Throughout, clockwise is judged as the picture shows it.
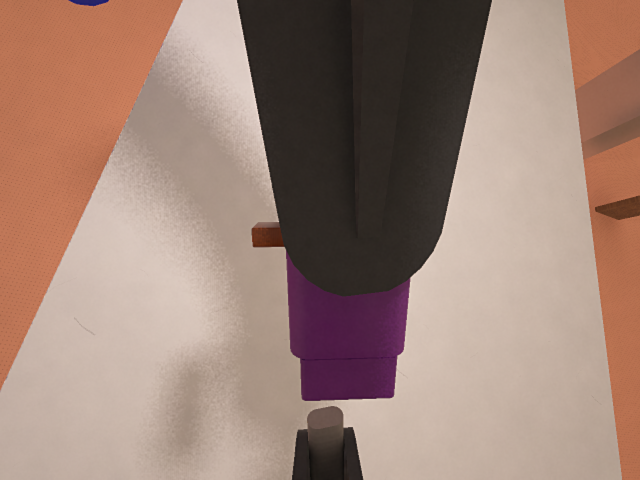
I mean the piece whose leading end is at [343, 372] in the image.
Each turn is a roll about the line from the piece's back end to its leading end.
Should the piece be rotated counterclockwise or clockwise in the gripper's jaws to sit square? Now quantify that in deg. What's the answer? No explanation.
Counterclockwise, 9 degrees
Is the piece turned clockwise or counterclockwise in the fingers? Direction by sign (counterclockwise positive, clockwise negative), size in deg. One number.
-9
